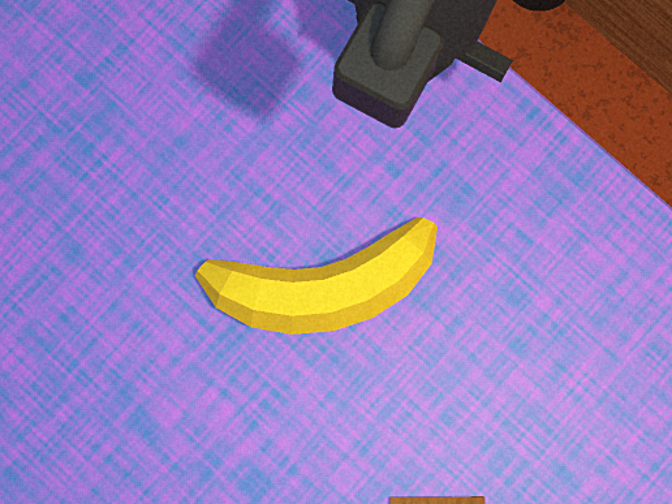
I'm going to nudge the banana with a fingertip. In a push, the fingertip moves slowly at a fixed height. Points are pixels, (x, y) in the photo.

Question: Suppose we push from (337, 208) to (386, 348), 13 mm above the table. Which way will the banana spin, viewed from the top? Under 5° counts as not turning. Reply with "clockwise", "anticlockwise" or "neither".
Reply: clockwise
